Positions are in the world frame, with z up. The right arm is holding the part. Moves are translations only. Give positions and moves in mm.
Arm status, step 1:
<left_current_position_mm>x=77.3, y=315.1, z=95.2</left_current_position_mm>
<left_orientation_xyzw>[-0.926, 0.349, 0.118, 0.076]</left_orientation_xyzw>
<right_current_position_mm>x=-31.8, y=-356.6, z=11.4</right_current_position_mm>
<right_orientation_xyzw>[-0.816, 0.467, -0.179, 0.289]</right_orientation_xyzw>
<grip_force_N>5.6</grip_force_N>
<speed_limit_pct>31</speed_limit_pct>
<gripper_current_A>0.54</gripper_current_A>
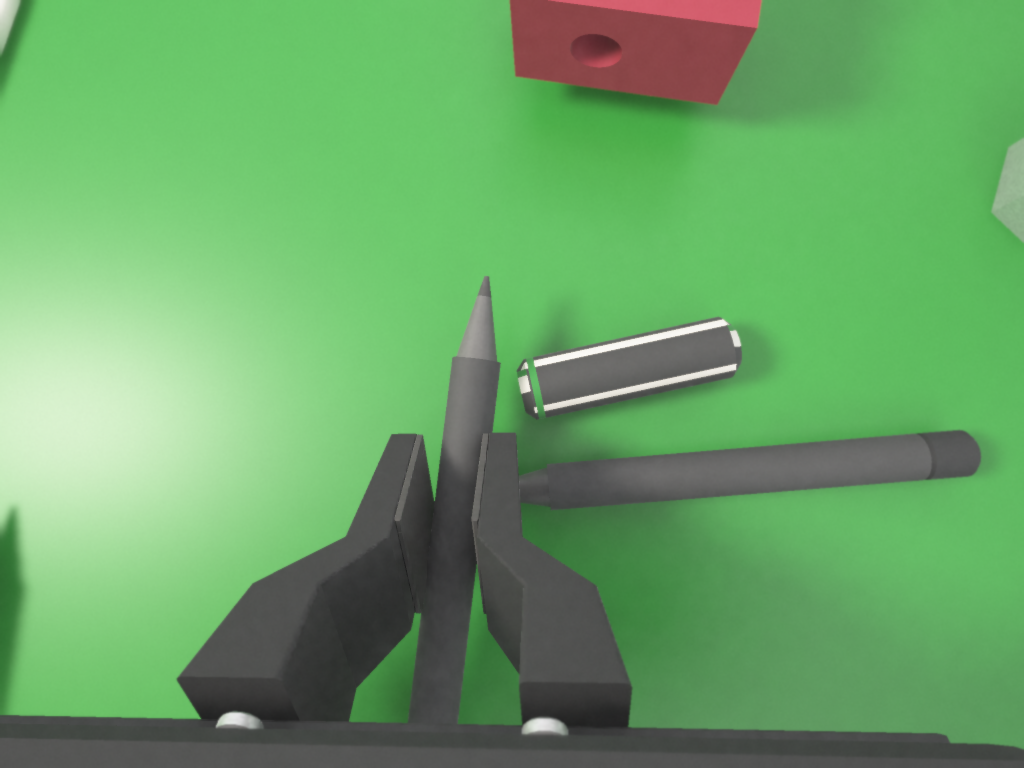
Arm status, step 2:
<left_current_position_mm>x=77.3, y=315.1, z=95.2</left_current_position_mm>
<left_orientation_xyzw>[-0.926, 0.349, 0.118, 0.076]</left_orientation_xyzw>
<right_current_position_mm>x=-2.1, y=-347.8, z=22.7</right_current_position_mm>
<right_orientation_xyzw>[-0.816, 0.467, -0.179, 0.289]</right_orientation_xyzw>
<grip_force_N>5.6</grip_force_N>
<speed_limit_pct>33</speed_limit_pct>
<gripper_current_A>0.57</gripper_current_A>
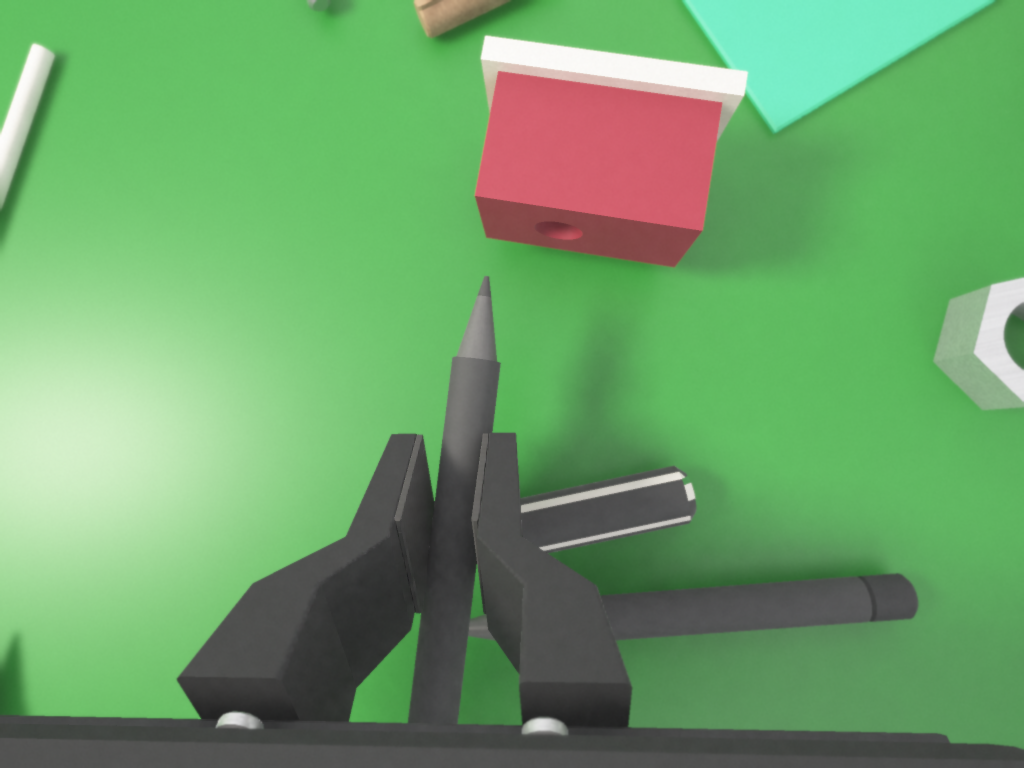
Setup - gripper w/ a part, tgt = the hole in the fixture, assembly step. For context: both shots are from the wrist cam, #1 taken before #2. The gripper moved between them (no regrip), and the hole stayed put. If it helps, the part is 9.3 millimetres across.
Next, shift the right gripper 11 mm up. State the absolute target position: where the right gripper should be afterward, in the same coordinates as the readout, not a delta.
x=-2.1, y=-347.8, z=33.7
